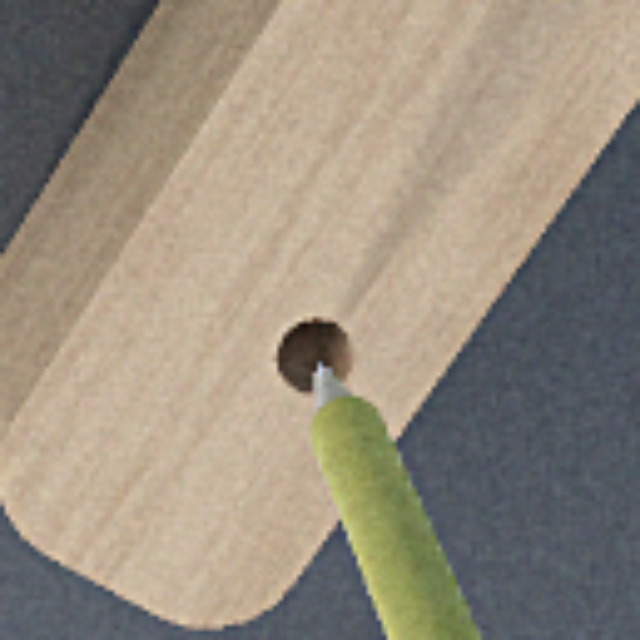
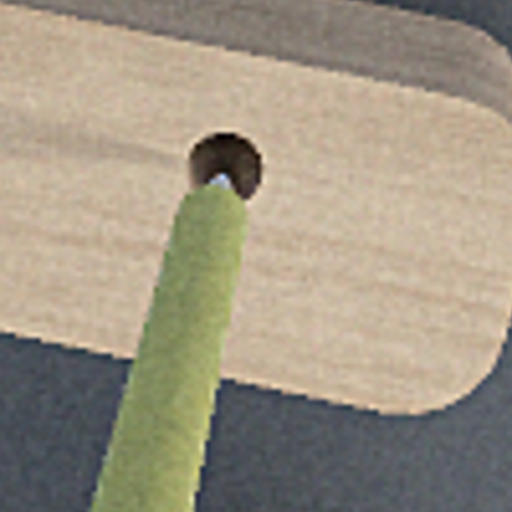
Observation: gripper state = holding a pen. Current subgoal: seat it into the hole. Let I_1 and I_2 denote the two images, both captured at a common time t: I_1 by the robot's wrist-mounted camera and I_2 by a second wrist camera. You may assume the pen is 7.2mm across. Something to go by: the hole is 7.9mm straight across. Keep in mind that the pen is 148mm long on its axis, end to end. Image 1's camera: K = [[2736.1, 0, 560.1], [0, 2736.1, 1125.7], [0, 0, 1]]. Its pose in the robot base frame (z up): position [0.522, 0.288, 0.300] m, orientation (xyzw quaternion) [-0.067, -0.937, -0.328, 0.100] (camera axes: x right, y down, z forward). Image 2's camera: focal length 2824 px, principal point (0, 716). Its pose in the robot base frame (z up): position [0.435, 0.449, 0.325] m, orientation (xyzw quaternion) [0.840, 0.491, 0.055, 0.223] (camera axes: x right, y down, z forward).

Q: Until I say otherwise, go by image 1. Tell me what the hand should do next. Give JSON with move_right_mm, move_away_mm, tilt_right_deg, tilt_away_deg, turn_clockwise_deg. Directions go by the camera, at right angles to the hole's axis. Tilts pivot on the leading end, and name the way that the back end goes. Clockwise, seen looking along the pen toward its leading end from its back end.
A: {"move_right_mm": 0.0, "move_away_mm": 0.0, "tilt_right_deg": 0, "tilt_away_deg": 1, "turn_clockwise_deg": 0}
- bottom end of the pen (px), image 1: (320, 367)
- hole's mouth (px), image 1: (315, 356)
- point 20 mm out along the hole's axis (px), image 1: (349, 438)
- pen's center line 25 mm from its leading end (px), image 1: (363, 469)
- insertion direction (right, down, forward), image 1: [-0.23, -0.60, 0.76]
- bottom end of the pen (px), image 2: (222, 177)
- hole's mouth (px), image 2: (224, 170)
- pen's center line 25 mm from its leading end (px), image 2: (205, 247)
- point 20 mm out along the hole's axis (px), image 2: (213, 223)
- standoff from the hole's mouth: 3 mm
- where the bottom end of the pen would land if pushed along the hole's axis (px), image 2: (224, 170)
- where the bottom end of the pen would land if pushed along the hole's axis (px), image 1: (315, 356)
